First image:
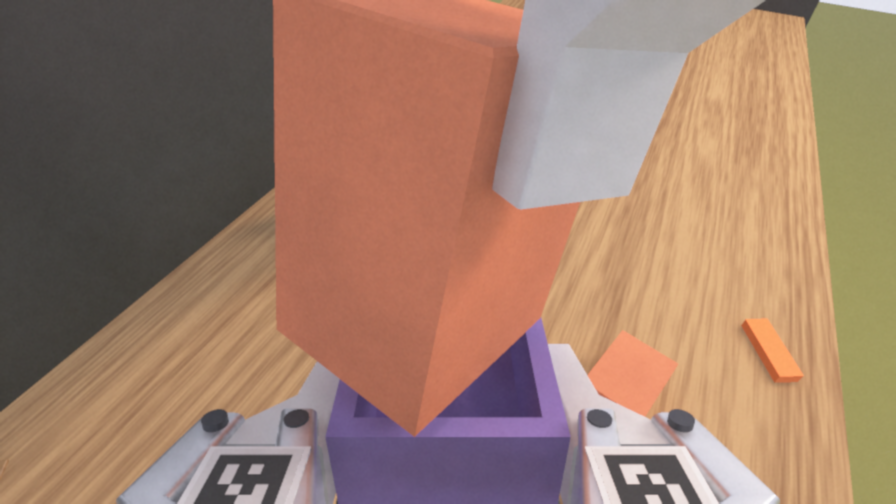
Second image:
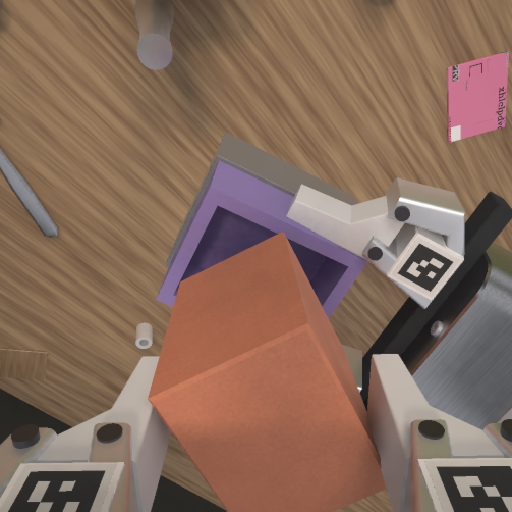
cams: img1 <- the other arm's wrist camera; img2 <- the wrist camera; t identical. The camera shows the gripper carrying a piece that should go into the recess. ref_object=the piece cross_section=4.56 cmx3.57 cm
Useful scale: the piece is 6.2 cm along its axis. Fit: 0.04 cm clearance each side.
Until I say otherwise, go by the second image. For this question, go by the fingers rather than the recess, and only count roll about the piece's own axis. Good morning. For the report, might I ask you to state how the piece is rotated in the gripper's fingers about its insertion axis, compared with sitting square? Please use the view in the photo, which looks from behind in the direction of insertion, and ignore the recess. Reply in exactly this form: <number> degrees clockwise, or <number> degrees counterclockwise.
26 degrees counterclockwise
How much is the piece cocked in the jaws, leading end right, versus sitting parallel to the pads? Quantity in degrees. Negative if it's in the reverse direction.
-3
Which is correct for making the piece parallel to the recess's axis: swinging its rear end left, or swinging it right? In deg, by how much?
4 degrees left
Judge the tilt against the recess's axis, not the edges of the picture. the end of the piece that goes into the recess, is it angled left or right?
left
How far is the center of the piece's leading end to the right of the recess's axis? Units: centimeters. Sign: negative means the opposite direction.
0.24
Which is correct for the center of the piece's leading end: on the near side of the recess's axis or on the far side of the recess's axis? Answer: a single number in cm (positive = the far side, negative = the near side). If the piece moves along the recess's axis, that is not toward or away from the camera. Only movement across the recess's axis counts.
0.79
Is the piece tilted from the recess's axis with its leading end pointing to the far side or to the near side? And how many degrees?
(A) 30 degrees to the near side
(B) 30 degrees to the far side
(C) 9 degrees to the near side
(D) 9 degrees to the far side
D
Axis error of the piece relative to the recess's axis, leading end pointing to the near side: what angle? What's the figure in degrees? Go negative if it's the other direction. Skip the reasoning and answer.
-9
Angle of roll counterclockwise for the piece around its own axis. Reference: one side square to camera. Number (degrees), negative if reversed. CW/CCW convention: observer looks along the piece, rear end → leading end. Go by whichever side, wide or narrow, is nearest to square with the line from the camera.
21
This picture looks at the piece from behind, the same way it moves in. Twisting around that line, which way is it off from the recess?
Clockwise.
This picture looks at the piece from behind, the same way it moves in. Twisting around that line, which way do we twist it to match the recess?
Counterclockwise.
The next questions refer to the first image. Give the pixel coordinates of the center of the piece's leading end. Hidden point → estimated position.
[418, 326]
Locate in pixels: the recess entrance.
[447, 337]
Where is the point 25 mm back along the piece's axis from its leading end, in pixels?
[437, 225]
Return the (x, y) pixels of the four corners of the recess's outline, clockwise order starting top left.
[380, 279], [515, 279], [542, 417], [353, 417]
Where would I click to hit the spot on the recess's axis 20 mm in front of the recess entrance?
[447, 264]
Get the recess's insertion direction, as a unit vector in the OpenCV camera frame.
[0.00, 0.85, 0.53]
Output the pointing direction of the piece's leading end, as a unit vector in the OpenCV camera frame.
[-0.17, 0.84, 0.52]
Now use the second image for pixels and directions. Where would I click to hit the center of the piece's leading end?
[264, 314]
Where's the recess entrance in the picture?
[259, 281]
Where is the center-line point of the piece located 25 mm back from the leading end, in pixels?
[268, 355]
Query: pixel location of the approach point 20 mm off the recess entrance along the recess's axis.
[256, 316]
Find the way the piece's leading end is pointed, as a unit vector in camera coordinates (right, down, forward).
[-0.06, -0.34, 0.94]
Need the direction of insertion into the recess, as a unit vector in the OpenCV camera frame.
[0.01, -0.48, 0.88]
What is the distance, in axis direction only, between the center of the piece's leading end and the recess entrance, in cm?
0.77
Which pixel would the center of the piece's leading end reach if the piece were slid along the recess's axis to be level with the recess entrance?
[265, 301]
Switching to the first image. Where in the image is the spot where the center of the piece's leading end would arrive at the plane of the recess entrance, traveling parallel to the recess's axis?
[419, 353]
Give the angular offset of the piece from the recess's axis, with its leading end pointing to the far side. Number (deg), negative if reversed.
0
